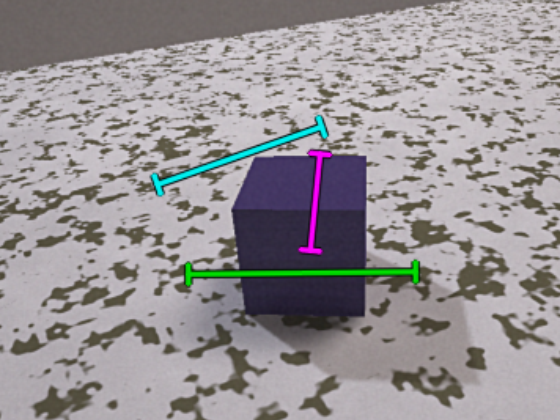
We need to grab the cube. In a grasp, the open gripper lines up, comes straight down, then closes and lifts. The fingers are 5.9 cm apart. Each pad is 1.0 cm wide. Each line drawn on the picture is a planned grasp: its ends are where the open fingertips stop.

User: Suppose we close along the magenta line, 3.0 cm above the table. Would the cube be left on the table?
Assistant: No
